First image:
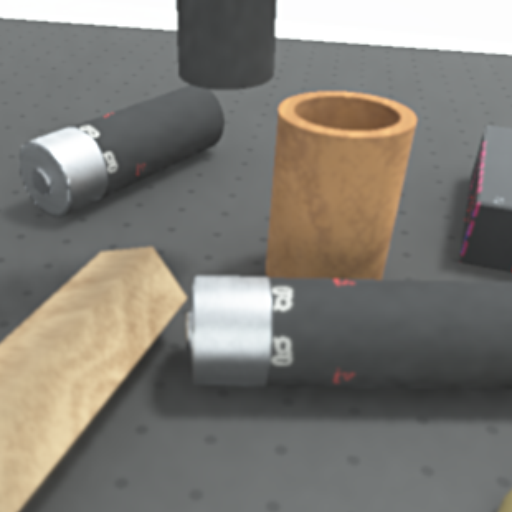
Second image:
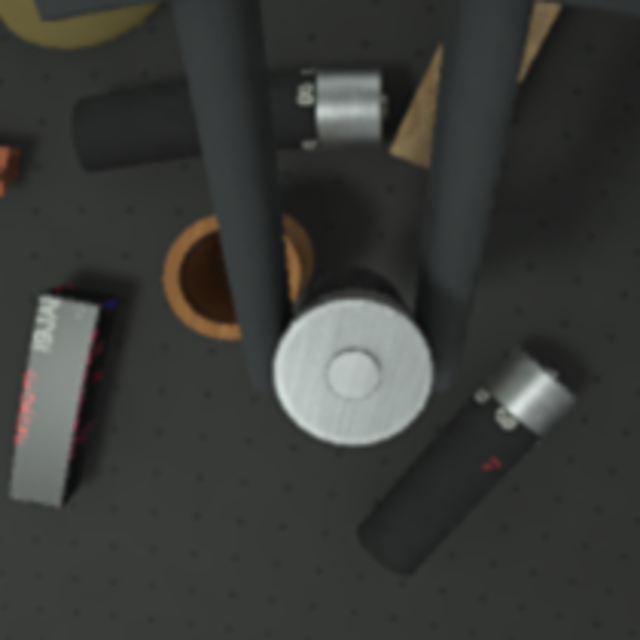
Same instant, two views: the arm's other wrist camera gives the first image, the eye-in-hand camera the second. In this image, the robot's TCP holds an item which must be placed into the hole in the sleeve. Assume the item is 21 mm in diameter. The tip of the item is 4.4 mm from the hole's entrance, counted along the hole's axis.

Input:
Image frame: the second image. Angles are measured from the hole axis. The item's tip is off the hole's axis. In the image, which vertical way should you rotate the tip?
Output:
Up

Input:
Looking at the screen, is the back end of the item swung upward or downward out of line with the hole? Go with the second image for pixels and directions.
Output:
upward

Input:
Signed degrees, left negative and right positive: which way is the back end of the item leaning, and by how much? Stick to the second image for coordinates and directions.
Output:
+2°

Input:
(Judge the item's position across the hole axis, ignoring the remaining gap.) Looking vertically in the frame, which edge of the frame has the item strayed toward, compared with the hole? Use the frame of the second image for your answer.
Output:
The bottom edge

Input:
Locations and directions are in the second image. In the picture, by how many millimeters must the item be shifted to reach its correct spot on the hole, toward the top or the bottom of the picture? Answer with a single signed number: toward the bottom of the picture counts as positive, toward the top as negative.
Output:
-8.7 mm
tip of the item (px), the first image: [226, 75]
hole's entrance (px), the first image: [346, 112]
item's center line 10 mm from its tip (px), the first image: [226, 24]
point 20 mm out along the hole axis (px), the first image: [362, 5]
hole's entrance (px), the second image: [231, 276]
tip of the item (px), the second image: [353, 313]
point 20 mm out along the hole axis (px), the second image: [214, 288]
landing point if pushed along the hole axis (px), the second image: [354, 310]
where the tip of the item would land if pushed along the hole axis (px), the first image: [225, 96]

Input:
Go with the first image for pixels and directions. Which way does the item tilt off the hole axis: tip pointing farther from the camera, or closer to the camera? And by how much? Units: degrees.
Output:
farther, 2°
